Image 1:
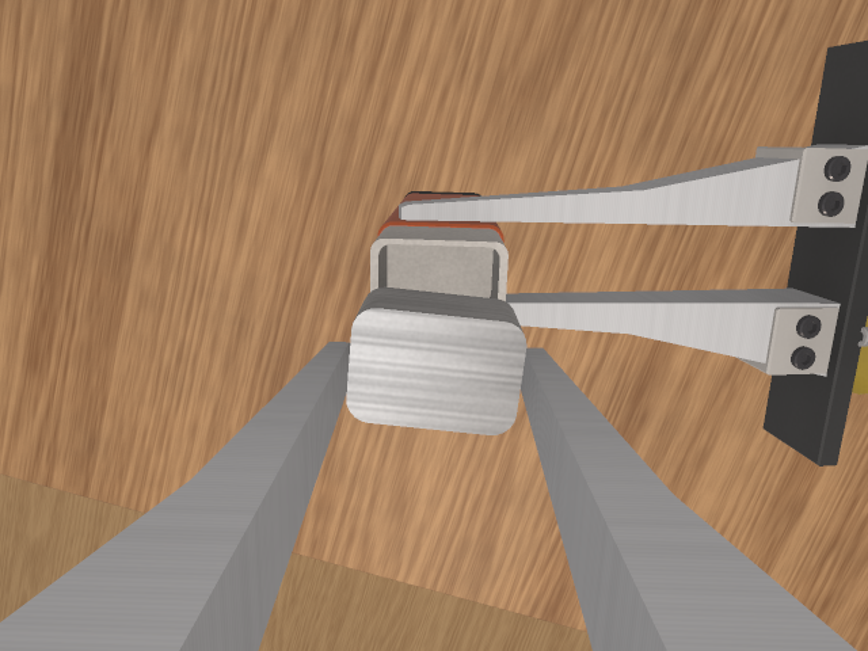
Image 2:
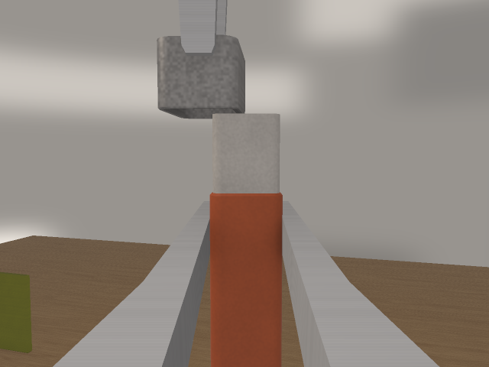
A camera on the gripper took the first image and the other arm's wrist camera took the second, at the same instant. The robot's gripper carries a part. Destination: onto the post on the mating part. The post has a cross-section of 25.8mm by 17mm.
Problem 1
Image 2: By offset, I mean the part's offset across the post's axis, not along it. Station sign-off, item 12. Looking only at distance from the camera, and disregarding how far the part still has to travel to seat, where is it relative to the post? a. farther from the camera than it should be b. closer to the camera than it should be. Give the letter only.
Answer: a

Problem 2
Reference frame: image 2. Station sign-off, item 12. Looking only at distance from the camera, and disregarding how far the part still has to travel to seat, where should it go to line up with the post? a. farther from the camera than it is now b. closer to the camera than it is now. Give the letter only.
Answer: b

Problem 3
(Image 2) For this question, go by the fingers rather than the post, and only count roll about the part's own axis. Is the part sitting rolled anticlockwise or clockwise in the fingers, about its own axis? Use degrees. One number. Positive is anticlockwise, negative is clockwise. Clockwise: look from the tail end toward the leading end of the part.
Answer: -4

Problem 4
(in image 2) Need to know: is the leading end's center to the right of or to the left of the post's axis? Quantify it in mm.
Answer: 11.2 mm left

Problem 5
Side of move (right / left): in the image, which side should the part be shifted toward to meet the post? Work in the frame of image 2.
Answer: Right

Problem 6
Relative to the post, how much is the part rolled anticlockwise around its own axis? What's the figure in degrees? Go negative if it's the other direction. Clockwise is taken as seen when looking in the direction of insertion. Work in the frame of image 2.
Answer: -4

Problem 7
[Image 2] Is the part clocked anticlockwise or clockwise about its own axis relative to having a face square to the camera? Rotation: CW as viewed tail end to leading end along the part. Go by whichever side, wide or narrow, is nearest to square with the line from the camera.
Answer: Clockwise

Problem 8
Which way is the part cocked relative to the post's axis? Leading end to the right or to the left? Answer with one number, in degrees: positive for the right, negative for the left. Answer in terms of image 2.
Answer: 0
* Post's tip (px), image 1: (438, 285)
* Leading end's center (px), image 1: (436, 344)
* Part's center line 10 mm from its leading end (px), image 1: (435, 360)
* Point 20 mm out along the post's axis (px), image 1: (436, 310)
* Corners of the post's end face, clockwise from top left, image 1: (370, 237), (509, 242), (504, 330), (370, 326)
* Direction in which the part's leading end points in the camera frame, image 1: [0.01, -0.26, 0.97]
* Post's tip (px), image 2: (246, 118)
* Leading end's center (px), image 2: (205, 114)
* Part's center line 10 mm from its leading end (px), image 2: (205, 77)
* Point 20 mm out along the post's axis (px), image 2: (246, 45)
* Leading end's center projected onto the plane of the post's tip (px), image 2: (205, 118)
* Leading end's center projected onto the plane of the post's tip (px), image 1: (436, 342)

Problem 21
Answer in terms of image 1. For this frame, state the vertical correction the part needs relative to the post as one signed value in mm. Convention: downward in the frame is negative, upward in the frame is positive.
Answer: +11.2 mm

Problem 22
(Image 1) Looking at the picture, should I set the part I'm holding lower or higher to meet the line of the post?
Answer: higher
